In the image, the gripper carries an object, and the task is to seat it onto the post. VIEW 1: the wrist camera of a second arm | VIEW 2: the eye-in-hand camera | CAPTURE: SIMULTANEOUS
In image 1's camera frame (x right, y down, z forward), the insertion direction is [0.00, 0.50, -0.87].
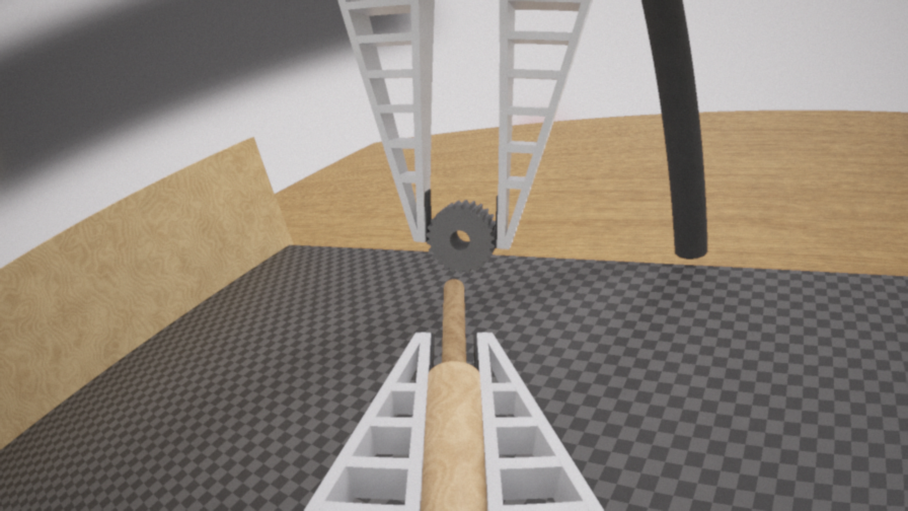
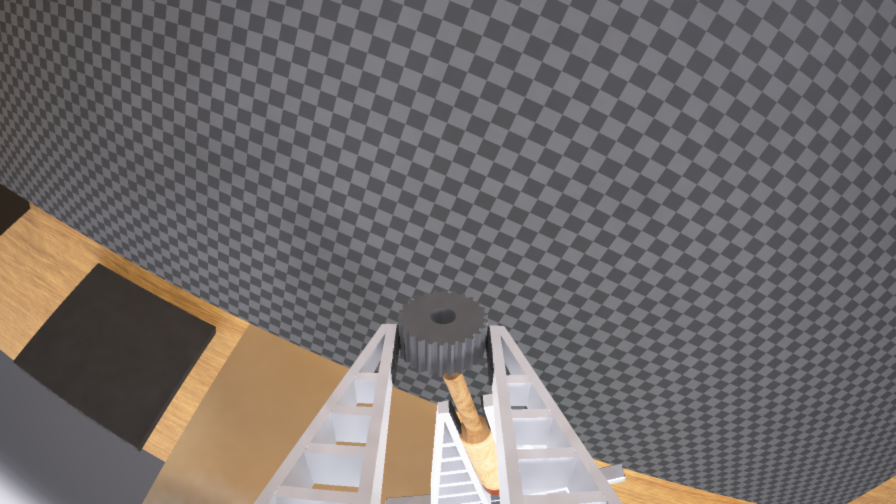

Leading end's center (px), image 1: [459, 240]
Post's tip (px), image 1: [453, 287]
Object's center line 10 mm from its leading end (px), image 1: [465, 233]
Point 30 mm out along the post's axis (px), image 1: [453, 244]
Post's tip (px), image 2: [451, 371]
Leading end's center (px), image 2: [442, 346]
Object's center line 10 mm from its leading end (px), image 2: [443, 320]
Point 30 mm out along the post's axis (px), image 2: [428, 316]
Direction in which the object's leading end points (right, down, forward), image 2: [-0.02, 0.86, 0.51]
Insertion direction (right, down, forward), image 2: [0.23, 0.73, 0.65]
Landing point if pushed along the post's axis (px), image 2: [458, 385]
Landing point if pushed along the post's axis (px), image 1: [460, 272]
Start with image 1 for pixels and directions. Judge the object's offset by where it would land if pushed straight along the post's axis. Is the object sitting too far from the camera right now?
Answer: No
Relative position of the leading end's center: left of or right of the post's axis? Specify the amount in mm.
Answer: Right, 2 mm
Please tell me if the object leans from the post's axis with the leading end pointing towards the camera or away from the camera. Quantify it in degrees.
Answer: Towards, 12°
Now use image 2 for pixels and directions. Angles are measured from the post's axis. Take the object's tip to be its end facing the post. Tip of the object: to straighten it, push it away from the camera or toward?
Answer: Away
